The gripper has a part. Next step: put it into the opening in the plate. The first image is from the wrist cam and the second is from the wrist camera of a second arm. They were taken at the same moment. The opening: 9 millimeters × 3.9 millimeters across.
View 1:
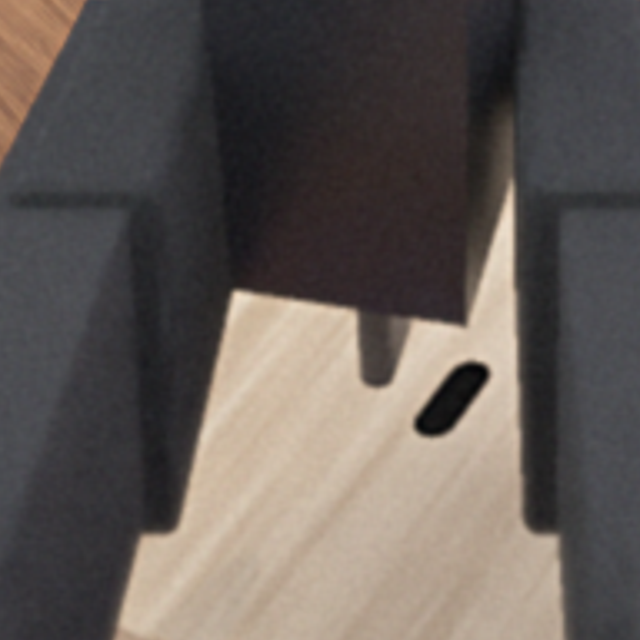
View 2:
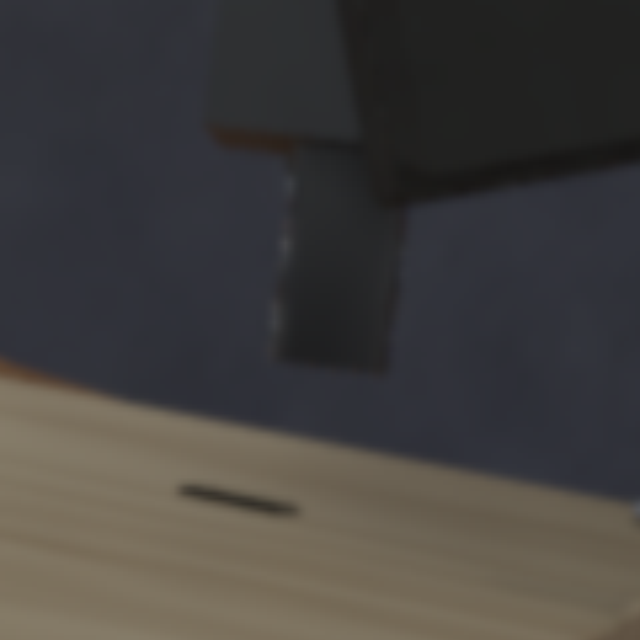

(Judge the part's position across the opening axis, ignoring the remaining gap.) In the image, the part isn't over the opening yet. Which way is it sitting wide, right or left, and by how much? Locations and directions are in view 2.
Right, 4.8 mm

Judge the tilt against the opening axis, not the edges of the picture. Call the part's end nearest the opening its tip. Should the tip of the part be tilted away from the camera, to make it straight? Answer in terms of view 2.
Yes

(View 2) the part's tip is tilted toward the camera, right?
yes

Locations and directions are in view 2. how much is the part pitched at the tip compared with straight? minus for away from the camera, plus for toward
+11°

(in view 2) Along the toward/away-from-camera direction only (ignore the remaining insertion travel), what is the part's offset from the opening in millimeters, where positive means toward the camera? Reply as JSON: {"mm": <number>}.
{"mm": 2.4}

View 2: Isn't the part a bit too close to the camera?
Yes
